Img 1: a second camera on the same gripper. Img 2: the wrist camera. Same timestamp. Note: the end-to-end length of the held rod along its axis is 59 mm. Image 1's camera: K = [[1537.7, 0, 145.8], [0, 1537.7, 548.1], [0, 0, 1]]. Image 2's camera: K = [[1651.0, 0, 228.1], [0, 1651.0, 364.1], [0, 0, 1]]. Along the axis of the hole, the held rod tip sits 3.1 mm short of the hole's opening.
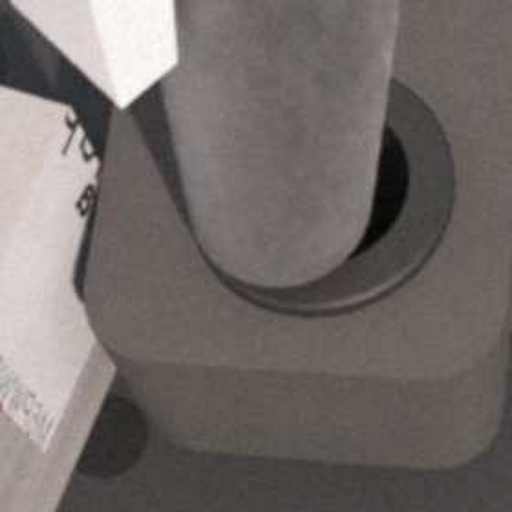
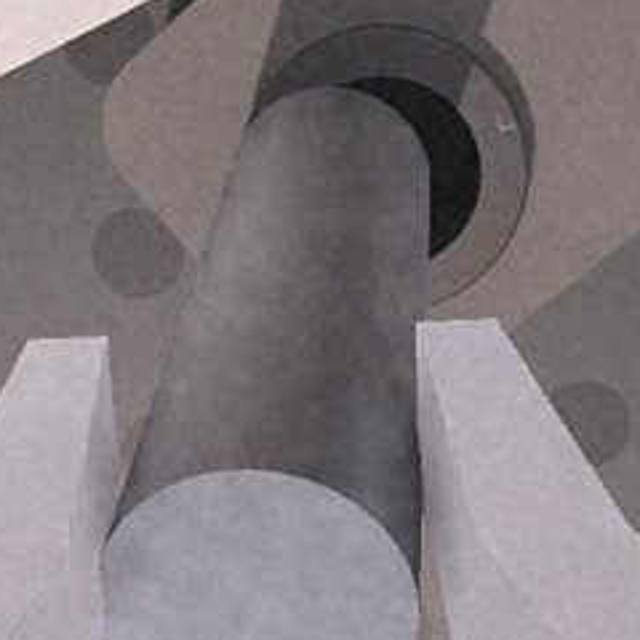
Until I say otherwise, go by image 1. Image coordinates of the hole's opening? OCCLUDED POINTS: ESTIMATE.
[317, 182]
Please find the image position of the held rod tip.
[279, 197]
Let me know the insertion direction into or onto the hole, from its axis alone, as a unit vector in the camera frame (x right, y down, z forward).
[0.21, 0.23, 0.95]
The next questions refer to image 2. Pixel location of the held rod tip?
[329, 183]
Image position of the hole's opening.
[381, 175]
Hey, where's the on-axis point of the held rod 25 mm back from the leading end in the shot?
[306, 315]
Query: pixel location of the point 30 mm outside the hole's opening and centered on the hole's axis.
[366, 264]
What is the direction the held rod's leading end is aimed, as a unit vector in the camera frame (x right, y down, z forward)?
[0.12, -0.45, 0.88]
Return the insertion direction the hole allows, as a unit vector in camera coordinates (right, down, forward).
[0.12, -0.30, 0.95]
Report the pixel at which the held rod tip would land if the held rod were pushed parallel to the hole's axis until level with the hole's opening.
[331, 175]
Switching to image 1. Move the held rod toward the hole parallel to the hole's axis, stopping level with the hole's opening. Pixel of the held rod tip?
[283, 213]
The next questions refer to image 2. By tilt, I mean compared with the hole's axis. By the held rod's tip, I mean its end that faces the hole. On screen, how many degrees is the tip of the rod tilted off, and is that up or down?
10°, up
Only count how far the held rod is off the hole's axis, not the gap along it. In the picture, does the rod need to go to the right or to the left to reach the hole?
It needs to go to the right.
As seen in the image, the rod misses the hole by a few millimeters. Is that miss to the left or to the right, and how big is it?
To the left, 4.1 mm
